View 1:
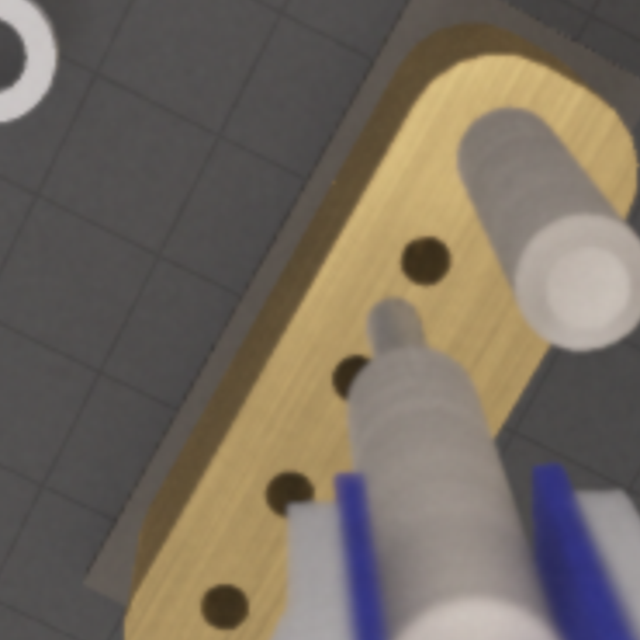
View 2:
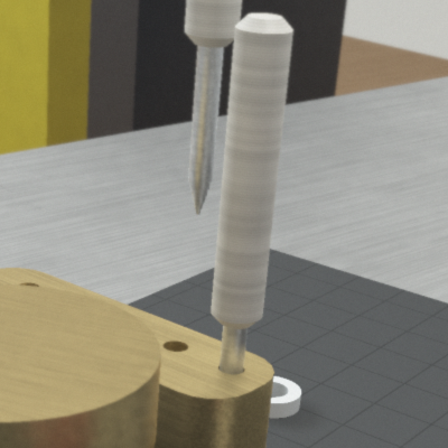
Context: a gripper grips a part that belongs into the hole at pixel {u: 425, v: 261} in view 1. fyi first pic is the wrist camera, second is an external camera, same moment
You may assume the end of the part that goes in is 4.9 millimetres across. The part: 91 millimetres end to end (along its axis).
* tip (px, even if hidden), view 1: (389, 305)
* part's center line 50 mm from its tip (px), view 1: (425, 468)
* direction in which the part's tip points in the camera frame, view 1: [0.00, -0.25, 0.97]
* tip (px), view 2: (197, 214)
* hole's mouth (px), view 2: (175, 346)
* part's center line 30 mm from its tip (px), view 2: (209, 61)
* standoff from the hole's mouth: 27.1 mm
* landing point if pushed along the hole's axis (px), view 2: (188, 337)
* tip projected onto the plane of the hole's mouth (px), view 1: (375, 244)
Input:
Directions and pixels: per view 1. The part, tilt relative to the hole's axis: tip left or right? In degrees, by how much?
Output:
0 degrees
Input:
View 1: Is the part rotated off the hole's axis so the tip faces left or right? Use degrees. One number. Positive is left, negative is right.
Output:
0
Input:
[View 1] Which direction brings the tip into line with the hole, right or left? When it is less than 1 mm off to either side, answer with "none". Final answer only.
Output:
right
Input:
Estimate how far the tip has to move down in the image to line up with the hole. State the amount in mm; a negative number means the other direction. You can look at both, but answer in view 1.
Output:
+1.7
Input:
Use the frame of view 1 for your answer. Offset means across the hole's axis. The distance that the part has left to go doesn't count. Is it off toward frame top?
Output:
Yes
